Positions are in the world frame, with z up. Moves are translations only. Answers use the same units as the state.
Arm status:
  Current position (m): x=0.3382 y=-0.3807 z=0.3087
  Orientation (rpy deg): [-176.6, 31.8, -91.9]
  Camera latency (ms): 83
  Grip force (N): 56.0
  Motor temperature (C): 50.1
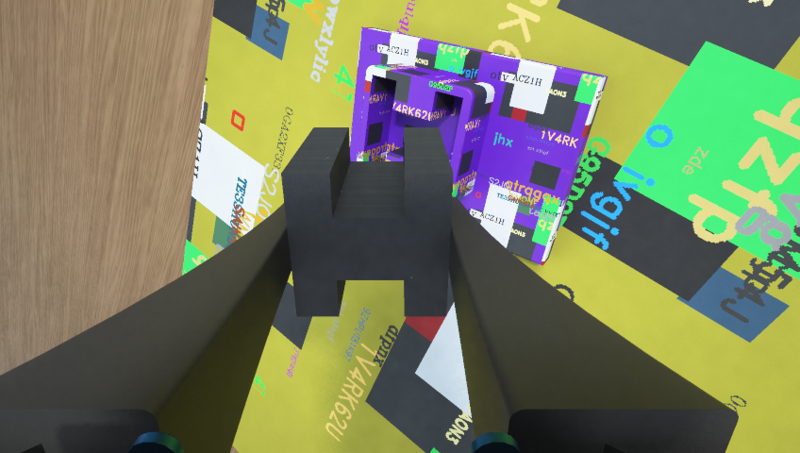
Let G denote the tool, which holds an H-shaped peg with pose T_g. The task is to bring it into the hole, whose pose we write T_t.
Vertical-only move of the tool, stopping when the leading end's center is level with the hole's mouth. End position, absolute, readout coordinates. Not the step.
x=0.3382 y=-0.3807 z=0.2739
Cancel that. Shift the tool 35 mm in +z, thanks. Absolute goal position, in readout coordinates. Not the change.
x=0.3382 y=-0.3807 z=0.3437
